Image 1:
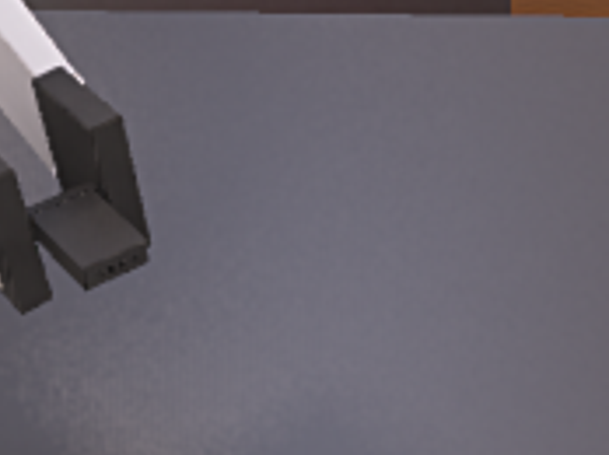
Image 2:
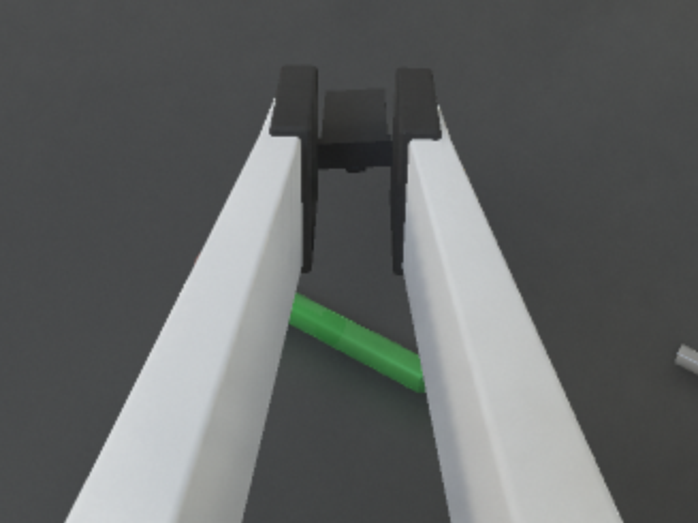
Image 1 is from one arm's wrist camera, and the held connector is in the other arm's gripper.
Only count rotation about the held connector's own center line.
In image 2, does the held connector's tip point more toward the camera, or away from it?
Away
